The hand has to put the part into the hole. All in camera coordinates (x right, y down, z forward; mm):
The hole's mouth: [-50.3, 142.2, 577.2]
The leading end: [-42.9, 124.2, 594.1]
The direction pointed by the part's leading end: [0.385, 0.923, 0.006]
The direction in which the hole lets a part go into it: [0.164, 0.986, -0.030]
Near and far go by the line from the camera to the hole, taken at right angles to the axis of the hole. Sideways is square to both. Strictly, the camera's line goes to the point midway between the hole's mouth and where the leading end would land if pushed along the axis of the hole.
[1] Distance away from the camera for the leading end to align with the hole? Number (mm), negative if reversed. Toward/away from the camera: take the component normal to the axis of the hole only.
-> -15.1
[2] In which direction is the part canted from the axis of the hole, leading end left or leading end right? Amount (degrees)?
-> right, 13.4 deg
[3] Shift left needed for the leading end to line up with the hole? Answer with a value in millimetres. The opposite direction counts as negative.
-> 12.1
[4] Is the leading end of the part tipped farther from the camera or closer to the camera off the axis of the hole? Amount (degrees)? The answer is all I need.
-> farther, 0.5 deg
